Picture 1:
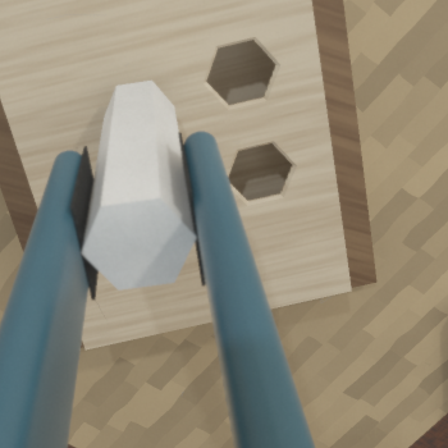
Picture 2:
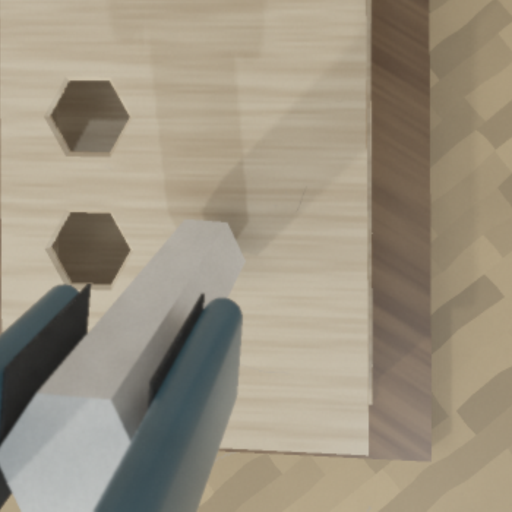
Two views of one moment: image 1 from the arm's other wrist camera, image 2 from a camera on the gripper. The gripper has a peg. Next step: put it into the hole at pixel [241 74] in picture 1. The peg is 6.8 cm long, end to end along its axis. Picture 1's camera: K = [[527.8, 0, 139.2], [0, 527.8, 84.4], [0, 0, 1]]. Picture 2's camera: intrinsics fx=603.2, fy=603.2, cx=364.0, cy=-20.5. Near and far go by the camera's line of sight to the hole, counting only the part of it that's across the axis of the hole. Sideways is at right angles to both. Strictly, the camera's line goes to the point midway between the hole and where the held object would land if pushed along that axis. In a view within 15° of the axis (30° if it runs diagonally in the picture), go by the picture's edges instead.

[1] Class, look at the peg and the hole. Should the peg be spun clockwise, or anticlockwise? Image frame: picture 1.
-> anticlockwise
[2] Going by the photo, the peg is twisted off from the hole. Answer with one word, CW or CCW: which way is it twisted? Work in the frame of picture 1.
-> CW
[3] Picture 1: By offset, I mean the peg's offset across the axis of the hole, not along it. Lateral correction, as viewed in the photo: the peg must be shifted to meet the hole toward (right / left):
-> Right
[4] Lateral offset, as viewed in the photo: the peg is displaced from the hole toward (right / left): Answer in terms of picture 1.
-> Left
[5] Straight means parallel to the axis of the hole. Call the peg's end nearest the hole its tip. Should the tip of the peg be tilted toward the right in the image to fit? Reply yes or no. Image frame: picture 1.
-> no
